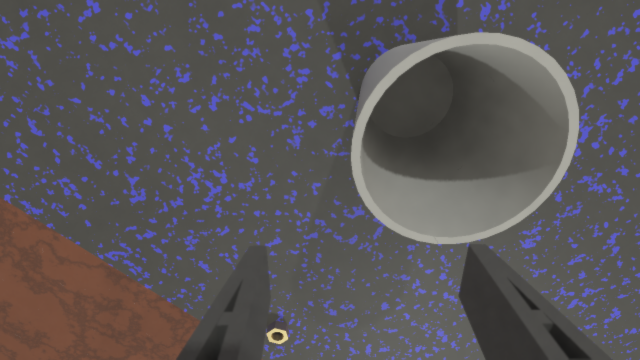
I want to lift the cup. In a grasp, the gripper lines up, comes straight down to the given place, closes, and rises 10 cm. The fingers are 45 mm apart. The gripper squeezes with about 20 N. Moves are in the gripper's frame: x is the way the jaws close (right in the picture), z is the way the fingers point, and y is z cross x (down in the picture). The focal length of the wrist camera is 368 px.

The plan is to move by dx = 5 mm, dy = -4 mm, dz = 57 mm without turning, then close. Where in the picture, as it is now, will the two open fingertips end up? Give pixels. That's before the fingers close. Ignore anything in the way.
(302, 160) and (424, 159)

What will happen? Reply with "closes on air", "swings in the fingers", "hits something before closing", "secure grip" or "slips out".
closes on air

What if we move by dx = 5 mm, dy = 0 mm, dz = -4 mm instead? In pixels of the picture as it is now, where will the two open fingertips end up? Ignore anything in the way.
(287, 283) and (490, 282)

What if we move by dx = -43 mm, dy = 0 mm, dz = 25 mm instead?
(134, 216) and (286, 215)

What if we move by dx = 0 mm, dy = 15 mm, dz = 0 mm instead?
(273, 321) and (453, 320)

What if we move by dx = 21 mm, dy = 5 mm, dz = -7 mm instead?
(359, 308) and (563, 307)

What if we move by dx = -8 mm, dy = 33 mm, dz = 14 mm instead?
(255, 328) and (403, 327)

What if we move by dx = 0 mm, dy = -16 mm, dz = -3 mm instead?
(259, 222) and (480, 220)
